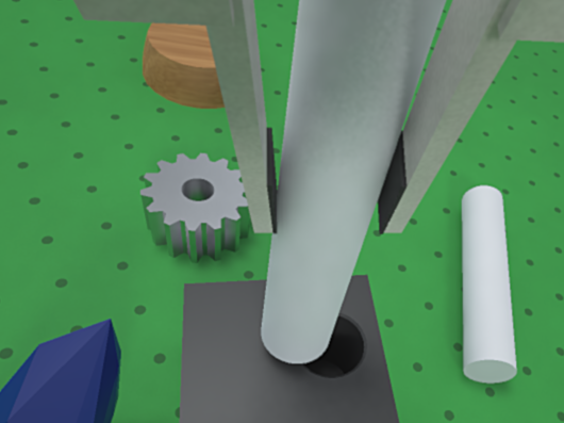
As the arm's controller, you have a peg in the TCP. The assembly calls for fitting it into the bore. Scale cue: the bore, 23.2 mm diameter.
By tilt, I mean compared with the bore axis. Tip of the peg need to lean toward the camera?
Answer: No

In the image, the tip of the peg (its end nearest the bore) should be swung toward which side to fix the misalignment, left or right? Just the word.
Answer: right

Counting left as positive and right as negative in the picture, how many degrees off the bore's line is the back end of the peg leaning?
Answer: -3.2°

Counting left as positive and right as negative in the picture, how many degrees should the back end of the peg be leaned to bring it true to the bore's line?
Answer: 3.2°

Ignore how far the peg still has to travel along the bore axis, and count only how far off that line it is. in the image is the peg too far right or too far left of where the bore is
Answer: too far left
